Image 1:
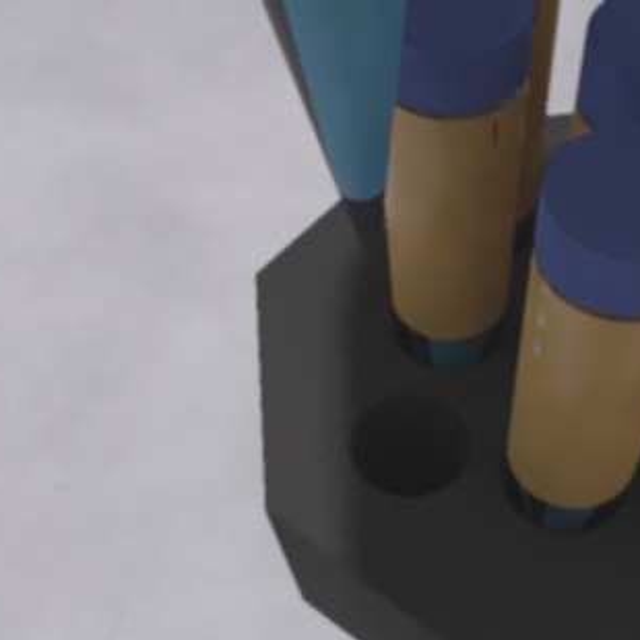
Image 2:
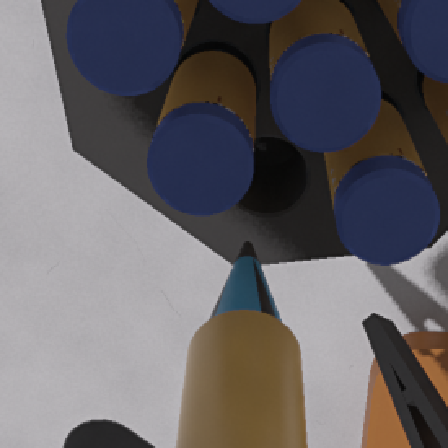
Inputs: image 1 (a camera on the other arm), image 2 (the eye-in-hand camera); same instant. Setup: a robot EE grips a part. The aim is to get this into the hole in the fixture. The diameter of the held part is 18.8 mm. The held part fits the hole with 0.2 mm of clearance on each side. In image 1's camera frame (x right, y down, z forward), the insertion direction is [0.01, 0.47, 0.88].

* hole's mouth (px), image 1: [411, 441]
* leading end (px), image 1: [371, 251]
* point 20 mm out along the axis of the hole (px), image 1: [406, 364]
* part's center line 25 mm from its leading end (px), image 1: [343, 57]
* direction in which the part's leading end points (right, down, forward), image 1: [0.03, 0.45, 0.89]
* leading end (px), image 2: [247, 245]
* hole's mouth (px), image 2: [267, 176]
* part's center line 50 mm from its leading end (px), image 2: [243, 384]
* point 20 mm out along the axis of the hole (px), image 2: [267, 208]
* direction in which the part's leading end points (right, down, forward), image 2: [0.00, -0.51, 0.86]
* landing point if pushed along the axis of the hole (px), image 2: [250, 179]
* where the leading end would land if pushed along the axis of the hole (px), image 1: [390, 429]

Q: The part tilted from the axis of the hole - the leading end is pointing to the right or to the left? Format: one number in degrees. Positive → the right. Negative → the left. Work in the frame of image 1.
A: +1

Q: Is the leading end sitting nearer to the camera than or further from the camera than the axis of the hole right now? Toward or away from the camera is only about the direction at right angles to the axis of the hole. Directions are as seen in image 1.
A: further

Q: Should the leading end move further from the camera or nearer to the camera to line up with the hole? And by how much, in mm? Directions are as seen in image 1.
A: nearer, 3 mm

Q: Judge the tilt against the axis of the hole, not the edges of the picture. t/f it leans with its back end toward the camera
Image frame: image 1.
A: true

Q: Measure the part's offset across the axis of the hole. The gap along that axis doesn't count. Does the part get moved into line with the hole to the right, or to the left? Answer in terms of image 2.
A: right

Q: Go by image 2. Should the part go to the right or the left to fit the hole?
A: It should go to the right.

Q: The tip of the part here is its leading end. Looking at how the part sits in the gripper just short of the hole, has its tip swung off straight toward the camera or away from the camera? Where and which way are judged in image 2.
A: Its tip has swung 2° toward the camera.

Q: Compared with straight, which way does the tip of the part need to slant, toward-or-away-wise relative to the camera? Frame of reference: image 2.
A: Away from the camera
